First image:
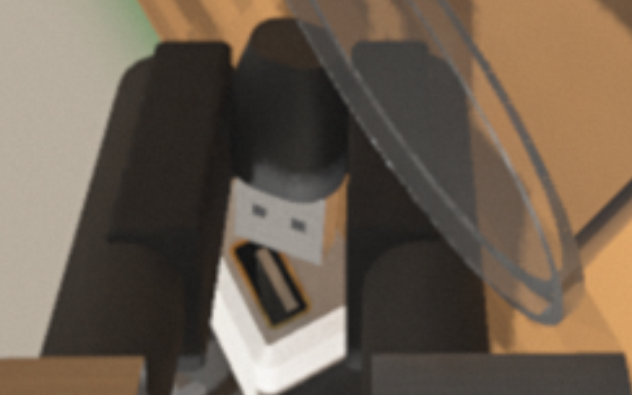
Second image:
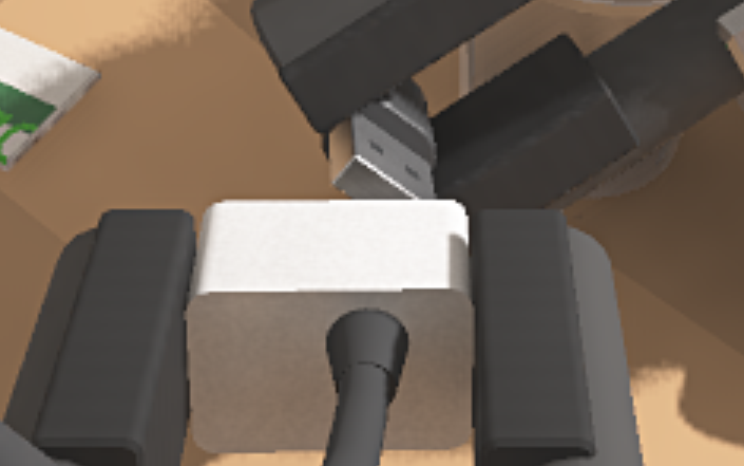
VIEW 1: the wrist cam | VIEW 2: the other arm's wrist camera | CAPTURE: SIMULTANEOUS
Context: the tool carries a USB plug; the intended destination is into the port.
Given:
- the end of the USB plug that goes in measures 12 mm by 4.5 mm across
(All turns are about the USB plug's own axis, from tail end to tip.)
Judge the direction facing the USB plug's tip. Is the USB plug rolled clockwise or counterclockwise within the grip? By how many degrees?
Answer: 21.3° counterclockwise
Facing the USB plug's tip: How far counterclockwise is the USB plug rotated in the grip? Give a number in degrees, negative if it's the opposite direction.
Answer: 21.3
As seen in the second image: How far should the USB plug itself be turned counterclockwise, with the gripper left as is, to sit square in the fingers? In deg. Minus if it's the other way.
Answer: -21.3
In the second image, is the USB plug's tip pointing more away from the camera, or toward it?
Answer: Toward
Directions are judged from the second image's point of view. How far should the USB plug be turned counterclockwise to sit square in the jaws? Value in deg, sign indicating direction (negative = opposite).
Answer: -21.3
